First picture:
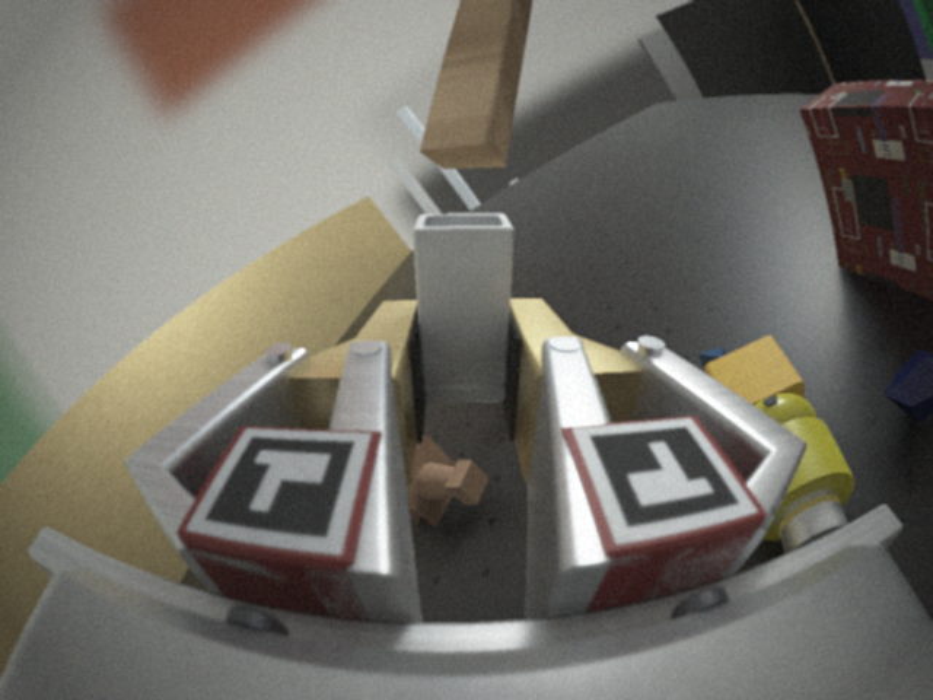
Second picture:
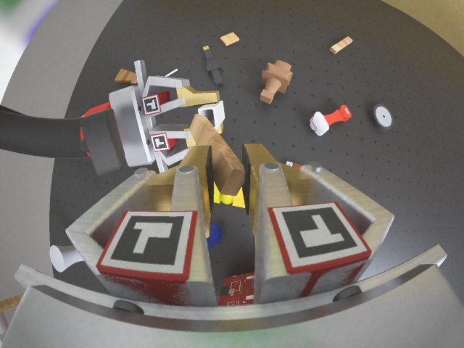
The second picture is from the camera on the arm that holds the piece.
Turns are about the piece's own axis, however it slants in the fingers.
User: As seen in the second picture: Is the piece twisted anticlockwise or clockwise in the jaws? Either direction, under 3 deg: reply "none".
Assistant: Clockwise

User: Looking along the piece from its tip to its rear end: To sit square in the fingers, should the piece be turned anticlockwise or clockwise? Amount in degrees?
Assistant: Clockwise, 28 deg

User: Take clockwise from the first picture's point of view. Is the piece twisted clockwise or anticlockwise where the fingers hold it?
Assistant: Anticlockwise

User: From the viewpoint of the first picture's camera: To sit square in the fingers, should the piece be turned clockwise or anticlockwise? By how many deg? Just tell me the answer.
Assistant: Clockwise, 28 deg
